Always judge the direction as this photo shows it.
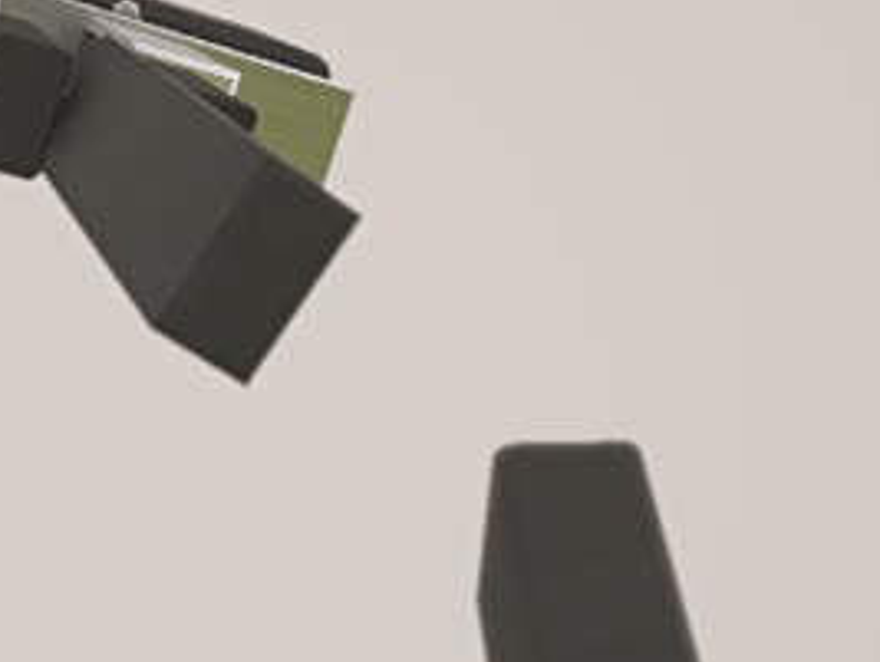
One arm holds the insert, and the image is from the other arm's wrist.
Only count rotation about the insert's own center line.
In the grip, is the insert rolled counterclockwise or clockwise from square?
clockwise
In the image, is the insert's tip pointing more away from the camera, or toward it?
toward
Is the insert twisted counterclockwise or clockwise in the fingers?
clockwise
